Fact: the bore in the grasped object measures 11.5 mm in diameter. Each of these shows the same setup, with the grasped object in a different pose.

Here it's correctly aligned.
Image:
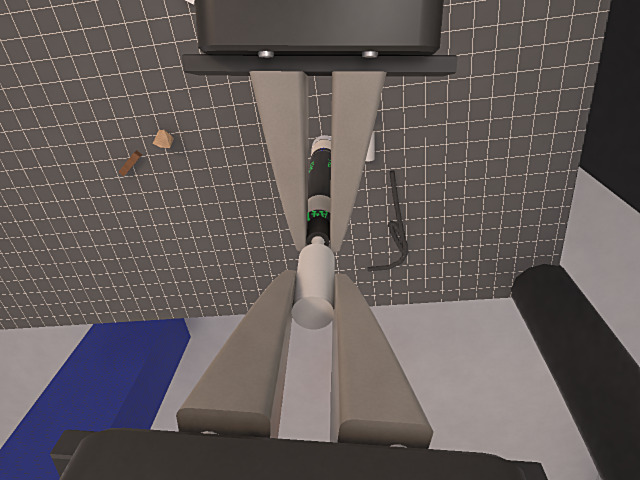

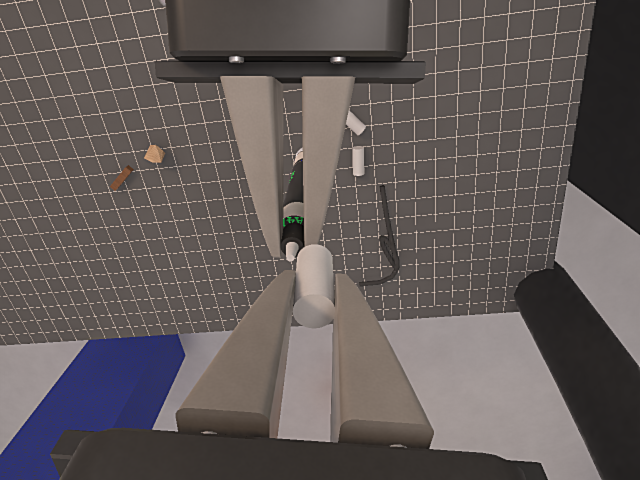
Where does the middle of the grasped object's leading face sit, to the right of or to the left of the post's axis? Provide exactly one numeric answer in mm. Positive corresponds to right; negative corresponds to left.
9

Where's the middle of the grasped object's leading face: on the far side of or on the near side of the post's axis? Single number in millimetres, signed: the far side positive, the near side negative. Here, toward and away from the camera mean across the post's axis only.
-2

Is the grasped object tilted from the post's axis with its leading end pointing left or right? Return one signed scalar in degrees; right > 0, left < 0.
-2

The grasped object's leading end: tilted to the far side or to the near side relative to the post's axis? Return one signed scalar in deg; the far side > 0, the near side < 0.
0
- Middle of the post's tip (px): x=290, y=258

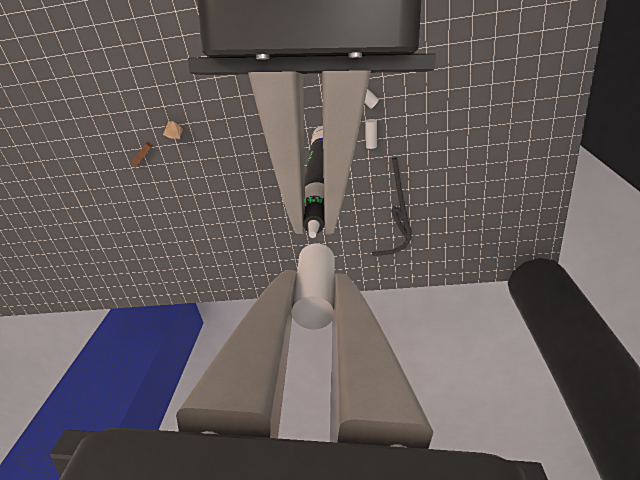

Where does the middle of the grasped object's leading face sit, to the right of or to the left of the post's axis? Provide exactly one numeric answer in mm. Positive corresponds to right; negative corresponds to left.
3

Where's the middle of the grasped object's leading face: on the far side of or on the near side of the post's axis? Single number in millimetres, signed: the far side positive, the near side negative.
-4

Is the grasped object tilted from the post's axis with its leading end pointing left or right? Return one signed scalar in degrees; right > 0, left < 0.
-1

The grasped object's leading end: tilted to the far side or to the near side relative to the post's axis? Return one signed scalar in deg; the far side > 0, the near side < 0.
2
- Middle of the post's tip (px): x=312, y=234

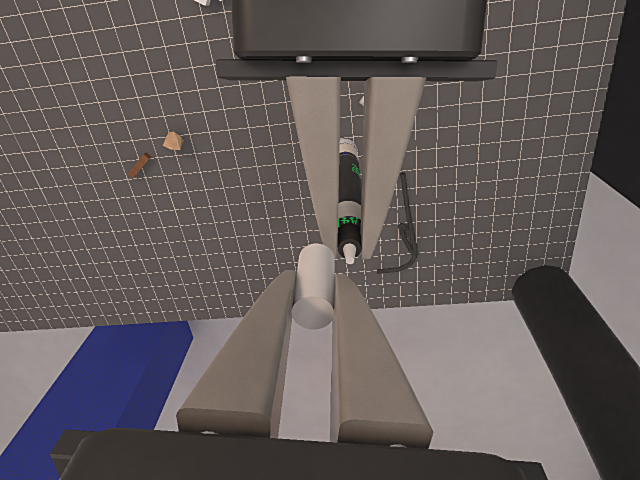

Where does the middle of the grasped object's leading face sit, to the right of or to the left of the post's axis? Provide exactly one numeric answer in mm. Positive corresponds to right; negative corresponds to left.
-13

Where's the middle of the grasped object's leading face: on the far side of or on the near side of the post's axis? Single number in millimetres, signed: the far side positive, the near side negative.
-1

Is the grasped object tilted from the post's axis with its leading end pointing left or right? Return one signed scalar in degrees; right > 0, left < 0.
0

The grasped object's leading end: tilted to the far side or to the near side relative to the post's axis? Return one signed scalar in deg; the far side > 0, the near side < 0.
0
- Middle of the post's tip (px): x=350, y=260

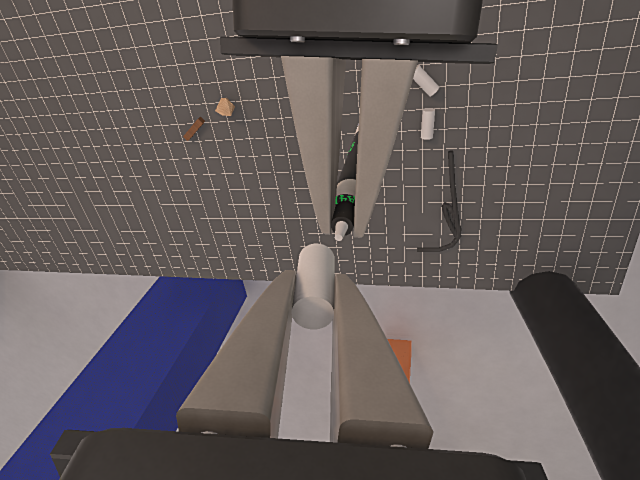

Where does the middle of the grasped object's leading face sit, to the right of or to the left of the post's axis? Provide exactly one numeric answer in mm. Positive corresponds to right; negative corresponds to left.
-6

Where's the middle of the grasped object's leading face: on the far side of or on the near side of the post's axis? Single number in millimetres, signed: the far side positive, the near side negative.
4

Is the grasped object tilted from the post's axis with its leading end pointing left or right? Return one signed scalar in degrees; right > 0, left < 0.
-8

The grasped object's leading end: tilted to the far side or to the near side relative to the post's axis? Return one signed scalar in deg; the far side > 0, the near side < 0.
6
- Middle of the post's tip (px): x=338, y=237

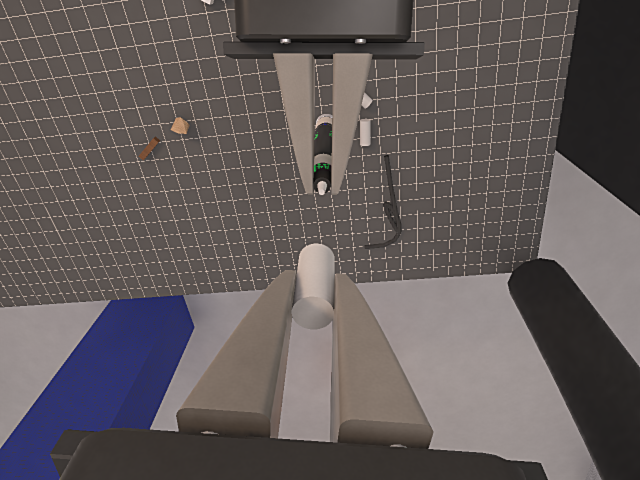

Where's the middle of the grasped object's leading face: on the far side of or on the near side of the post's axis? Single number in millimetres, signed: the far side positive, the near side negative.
-2

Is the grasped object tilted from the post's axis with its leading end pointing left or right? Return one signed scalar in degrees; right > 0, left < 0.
0

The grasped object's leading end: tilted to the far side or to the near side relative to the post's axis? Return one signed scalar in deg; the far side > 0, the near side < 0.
0
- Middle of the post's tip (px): x=321, y=192

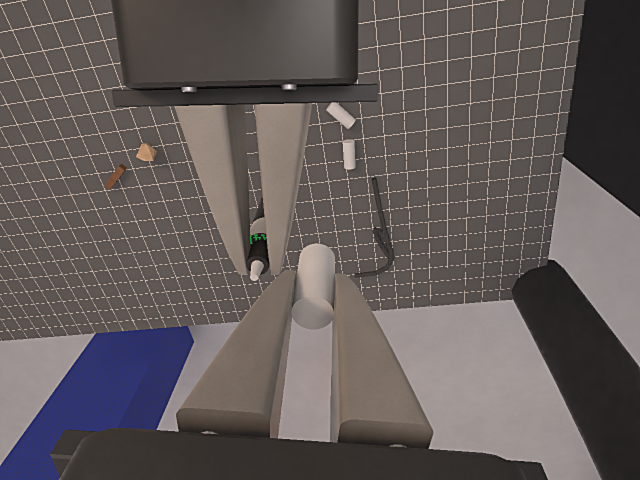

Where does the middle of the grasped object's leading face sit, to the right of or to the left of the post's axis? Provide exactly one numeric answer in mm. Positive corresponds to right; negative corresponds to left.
22

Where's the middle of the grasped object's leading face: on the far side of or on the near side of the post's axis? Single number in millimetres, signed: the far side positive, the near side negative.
-15

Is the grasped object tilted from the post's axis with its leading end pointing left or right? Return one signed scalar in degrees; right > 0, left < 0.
0

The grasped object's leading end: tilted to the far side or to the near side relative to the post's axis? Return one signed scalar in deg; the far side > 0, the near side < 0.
0
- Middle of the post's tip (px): x=254, y=277

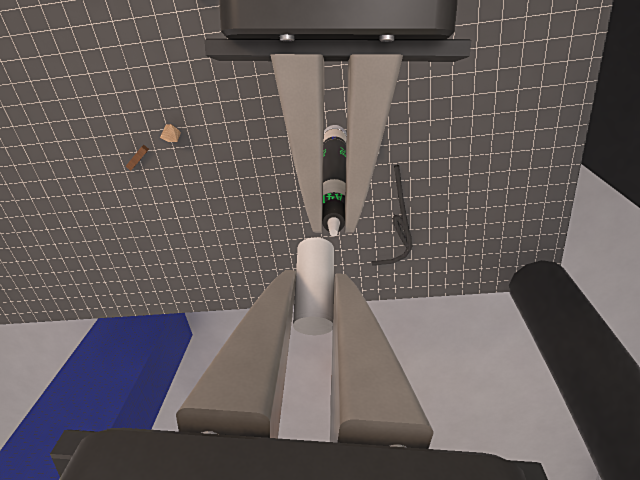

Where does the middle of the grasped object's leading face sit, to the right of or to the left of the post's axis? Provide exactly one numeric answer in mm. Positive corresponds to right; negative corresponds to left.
-7

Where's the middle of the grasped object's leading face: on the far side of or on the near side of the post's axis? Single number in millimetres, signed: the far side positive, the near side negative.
-1

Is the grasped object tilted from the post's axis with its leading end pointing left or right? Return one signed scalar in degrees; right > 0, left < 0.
-1

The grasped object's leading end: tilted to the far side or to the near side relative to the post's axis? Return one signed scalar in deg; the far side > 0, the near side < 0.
-21
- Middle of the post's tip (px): x=333, y=232
